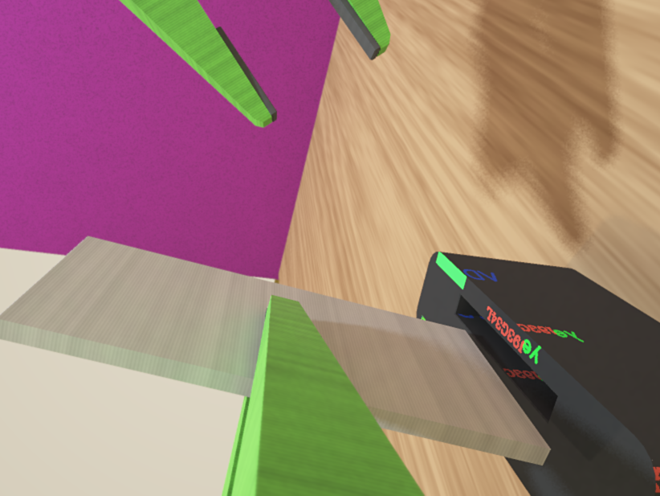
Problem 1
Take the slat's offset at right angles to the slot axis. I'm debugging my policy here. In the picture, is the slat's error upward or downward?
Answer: Downward
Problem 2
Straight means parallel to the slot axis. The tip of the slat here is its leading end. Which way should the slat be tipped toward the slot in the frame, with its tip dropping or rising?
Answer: rising
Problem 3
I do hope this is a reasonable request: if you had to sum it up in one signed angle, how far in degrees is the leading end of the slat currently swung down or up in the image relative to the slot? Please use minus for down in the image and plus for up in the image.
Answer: -7.6°
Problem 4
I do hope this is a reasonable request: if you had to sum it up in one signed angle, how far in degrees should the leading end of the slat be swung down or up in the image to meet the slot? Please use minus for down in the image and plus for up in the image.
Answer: +7.6°
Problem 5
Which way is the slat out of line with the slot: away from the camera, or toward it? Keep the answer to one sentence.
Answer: It is out of line toward the camera.
